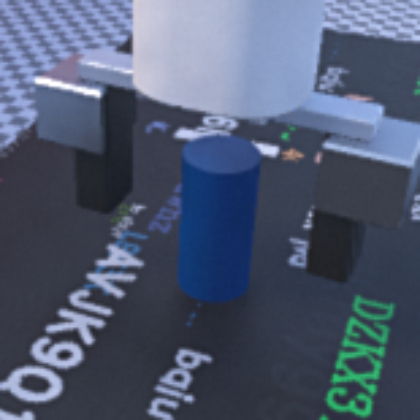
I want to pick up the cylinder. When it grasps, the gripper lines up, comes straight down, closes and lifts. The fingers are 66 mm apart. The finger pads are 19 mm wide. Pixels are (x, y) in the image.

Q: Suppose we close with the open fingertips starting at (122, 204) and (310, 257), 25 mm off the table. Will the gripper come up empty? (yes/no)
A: no
